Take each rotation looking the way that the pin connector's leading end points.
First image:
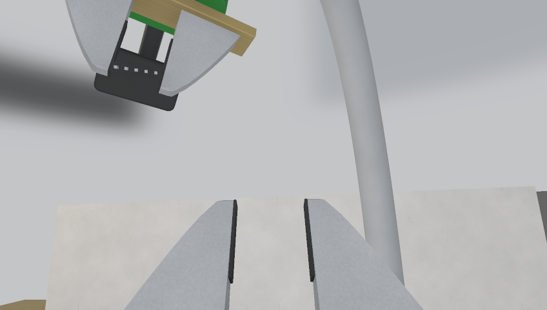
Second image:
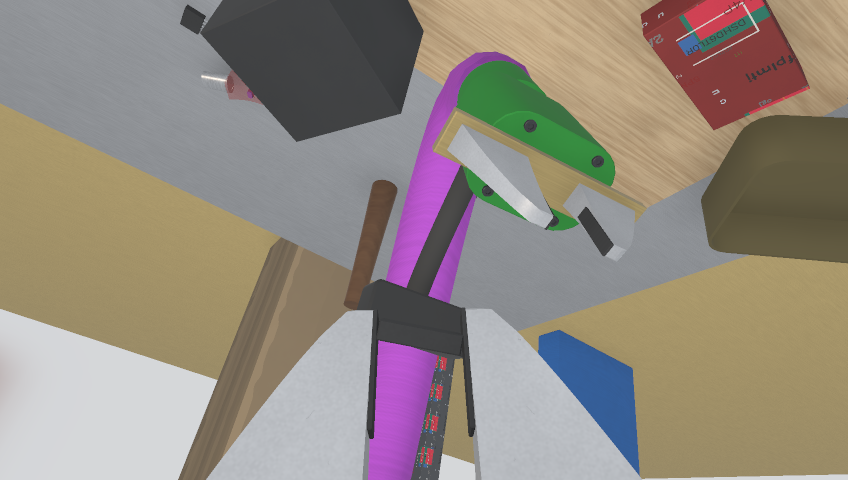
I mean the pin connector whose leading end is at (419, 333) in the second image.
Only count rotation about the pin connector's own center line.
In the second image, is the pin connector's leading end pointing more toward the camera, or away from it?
away

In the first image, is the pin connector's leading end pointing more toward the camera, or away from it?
toward

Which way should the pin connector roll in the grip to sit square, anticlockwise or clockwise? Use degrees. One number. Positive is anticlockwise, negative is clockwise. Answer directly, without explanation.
12

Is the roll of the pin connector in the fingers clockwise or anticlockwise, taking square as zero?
clockwise
